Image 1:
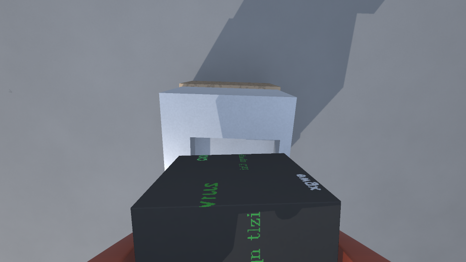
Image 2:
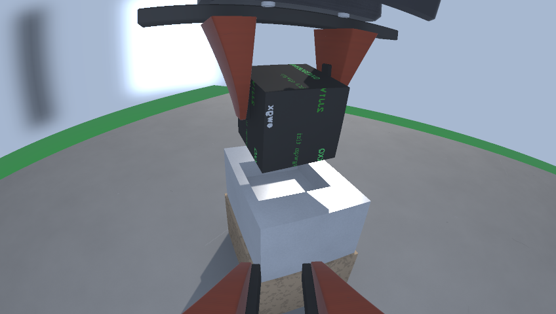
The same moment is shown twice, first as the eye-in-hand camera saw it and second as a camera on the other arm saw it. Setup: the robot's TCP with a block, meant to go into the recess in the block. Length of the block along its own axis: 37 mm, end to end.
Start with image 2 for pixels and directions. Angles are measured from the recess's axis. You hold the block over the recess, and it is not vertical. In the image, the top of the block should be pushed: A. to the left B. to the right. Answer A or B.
A
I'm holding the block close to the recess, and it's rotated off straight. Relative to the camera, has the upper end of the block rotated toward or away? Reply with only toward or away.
toward
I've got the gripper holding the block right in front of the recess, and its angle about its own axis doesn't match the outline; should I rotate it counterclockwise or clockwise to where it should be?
Rotate it 2.7° clockwise.
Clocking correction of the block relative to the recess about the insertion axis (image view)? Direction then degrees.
CW 2.7 deg
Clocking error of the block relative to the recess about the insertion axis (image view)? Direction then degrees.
CCW 2.7 deg
